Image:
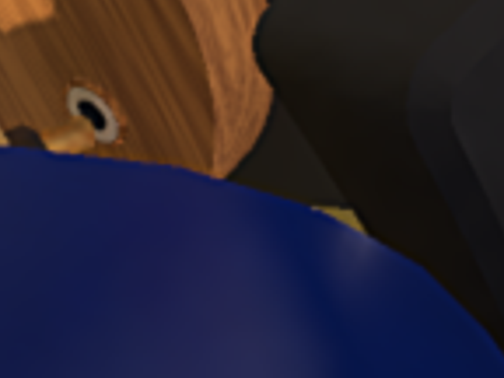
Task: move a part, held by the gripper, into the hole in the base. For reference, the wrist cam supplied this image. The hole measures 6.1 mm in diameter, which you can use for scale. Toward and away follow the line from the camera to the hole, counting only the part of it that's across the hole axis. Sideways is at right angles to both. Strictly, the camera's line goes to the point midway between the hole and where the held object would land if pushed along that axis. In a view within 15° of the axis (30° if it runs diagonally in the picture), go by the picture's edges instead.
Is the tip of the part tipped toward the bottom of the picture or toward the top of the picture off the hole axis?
Down
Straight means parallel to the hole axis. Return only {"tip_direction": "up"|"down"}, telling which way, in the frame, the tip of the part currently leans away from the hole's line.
{"tip_direction": "down"}
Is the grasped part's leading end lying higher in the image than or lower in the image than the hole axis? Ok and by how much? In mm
Lower, 1.2 mm
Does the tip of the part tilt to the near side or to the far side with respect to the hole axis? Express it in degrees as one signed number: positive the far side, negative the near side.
+5
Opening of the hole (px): [92, 115]
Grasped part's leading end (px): [87, 129]
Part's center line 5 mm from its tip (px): [62, 141]
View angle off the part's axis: 56 degrees
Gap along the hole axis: 2.3 mm
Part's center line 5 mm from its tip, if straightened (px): [65, 148]
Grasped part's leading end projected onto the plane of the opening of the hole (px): [97, 120]
